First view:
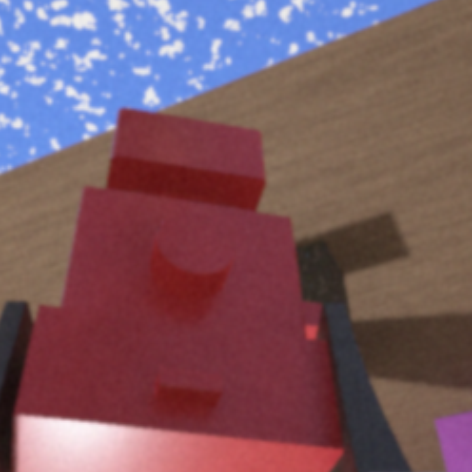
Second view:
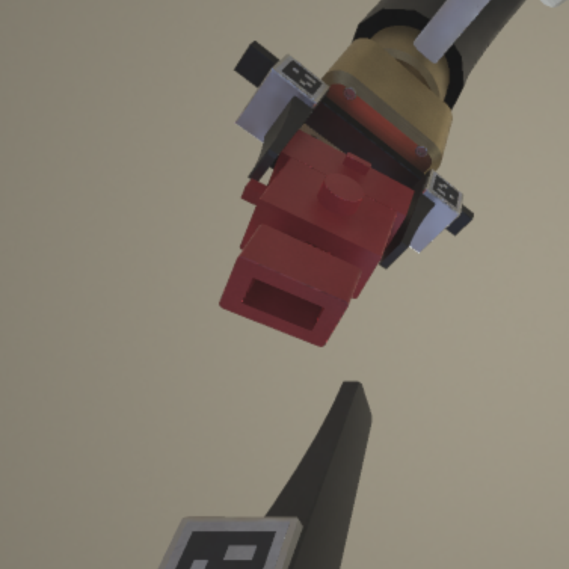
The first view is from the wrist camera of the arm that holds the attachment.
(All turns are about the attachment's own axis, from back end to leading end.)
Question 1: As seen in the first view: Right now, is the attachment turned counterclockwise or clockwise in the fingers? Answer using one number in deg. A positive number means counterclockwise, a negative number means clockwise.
-11
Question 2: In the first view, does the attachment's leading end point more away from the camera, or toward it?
Away
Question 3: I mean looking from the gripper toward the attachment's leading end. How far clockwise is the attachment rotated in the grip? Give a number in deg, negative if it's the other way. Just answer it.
11
